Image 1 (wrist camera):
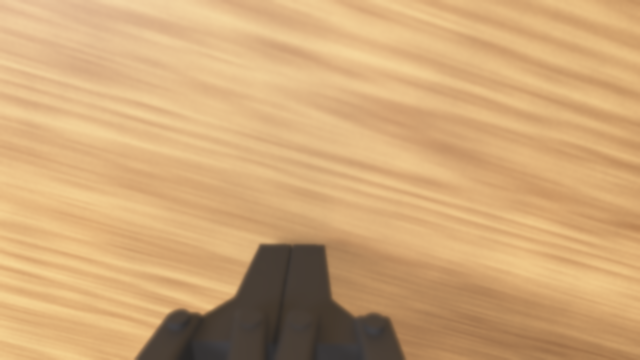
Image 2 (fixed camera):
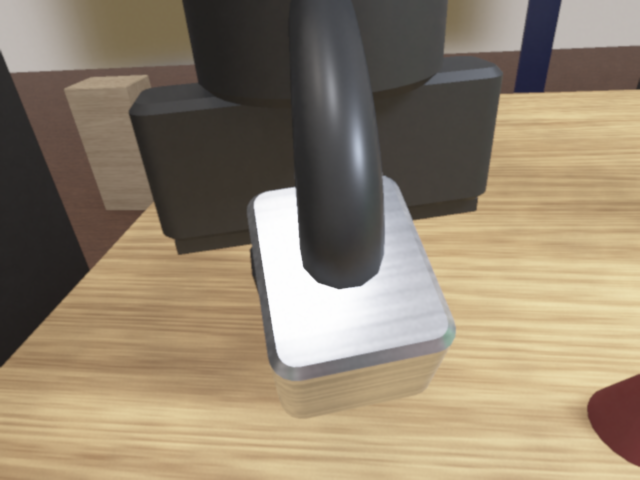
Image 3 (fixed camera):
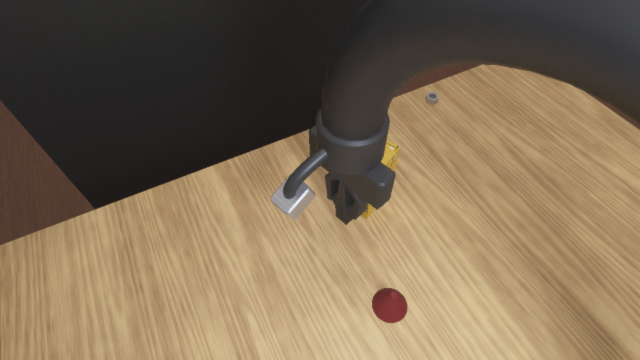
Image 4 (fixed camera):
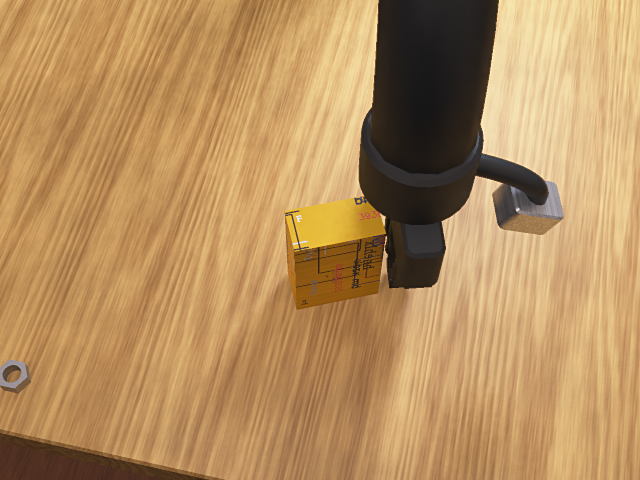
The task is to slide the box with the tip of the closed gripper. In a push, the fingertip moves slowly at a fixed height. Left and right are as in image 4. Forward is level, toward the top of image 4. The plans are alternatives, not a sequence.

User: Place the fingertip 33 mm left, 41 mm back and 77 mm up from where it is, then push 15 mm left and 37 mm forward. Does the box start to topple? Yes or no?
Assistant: Yes

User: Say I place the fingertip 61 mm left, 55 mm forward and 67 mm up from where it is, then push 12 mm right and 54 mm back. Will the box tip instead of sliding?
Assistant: Yes.

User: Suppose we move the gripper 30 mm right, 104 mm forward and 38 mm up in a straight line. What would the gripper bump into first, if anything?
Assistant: Nothing
